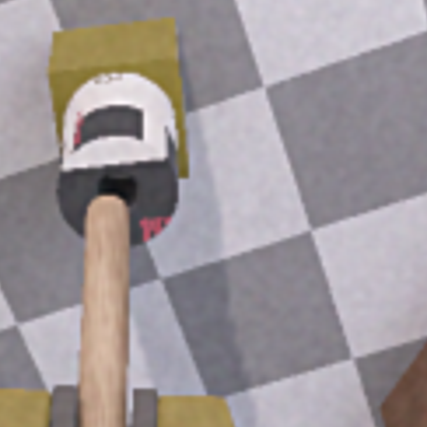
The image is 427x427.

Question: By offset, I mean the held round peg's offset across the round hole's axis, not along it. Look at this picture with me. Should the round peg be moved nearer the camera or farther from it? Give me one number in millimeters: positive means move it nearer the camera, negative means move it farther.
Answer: -3 mm
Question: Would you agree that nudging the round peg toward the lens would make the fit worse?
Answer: Yes
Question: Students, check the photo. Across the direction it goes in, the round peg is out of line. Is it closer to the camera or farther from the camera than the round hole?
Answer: Closer
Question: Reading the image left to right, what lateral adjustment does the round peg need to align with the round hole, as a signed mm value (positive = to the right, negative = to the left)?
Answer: +1 mm
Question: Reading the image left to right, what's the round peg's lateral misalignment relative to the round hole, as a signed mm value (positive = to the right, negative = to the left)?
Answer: -1 mm
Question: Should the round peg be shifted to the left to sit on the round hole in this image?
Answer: No
